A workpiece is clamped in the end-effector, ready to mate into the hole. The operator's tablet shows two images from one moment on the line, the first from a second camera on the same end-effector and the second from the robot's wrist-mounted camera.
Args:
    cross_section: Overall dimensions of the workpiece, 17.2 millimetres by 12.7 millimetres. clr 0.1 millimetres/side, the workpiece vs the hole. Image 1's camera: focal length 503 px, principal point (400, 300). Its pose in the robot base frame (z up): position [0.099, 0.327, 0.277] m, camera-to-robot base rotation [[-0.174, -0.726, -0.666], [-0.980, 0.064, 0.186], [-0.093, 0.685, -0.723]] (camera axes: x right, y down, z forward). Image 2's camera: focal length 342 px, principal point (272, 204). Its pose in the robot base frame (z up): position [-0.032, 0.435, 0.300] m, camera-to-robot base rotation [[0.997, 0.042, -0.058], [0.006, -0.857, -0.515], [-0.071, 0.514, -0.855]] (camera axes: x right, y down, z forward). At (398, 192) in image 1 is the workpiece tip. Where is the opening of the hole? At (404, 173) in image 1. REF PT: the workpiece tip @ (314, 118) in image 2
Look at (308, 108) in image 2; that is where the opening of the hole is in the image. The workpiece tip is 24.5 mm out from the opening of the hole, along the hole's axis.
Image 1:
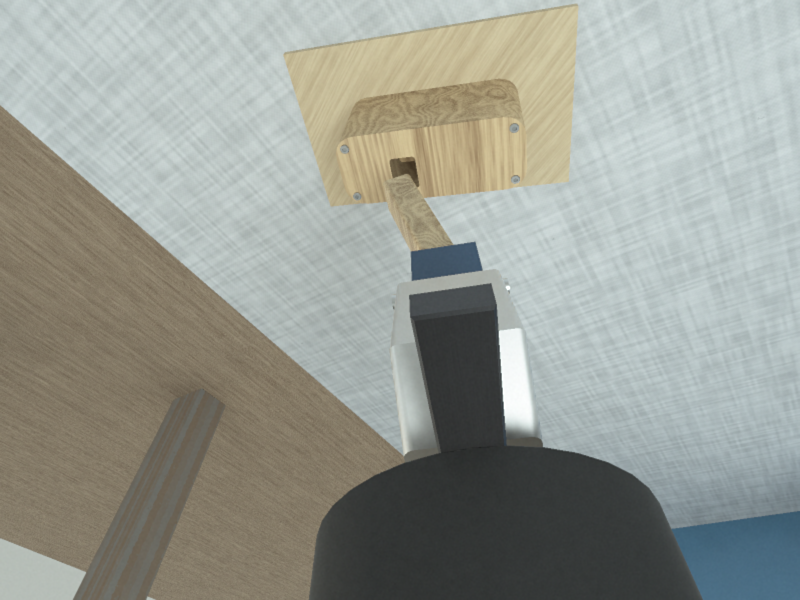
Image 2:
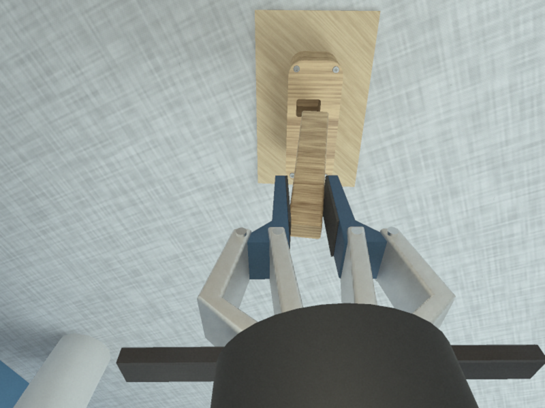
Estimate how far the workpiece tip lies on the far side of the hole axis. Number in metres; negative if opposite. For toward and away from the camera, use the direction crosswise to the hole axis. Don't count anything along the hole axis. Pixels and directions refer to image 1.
-0.004
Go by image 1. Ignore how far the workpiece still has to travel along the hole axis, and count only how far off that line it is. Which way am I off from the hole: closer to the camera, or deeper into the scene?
Closer to the camera.
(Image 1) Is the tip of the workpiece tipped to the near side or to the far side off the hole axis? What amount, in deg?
4 degrees to the far side
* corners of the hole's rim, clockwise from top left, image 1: (388, 159), (414, 156), (419, 187), (395, 190)
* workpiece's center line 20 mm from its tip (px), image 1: (412, 216)
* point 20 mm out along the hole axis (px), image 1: (400, 195)
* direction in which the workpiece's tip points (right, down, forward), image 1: [-0.30, -0.66, 0.69]
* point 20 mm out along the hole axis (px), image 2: (308, 116)
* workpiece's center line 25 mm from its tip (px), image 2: (312, 145)
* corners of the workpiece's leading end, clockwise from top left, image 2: (302, 110), (328, 111), (327, 127), (301, 125)
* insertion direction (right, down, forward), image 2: [0.07, -0.51, 0.86]
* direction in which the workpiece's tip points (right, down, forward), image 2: [0.13, -0.80, 0.59]
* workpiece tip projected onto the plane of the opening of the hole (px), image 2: (313, 108)
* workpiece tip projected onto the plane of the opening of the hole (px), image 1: (403, 166)
